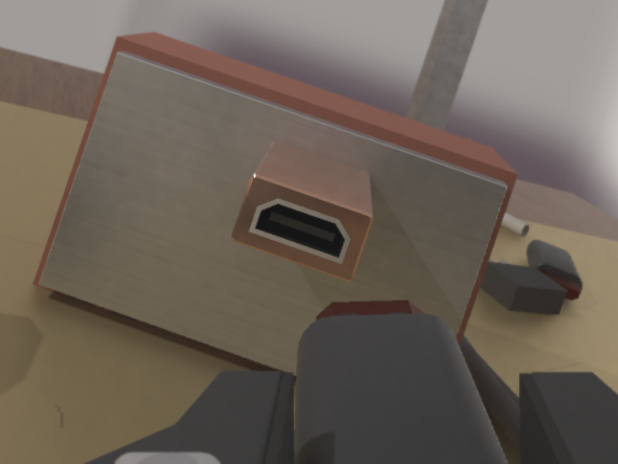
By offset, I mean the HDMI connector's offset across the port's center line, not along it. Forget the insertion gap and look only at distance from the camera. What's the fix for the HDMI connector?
Move it toward the camera.
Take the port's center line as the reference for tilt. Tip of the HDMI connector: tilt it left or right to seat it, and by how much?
Right by 4°
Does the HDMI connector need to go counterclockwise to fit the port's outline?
No
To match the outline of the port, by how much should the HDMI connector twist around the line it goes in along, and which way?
Clockwise, 19°.
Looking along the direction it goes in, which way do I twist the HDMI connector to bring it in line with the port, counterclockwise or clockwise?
Twist it 19° clockwise.
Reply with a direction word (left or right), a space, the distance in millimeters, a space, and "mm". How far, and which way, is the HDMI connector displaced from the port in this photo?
right 11.0 mm
